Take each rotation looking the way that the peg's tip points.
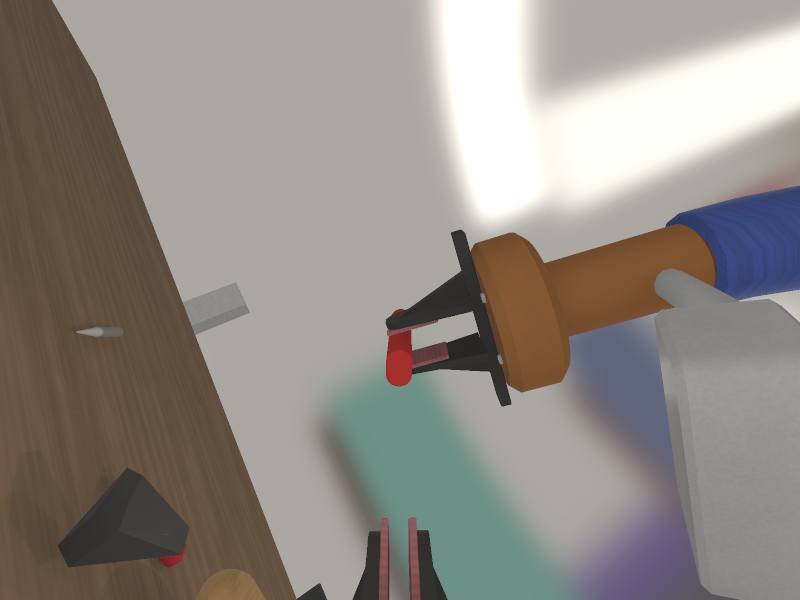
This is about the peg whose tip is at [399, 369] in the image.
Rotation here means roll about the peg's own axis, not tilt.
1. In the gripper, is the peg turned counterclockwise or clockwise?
counterclockwise

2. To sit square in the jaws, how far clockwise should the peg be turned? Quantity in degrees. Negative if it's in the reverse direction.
18.7
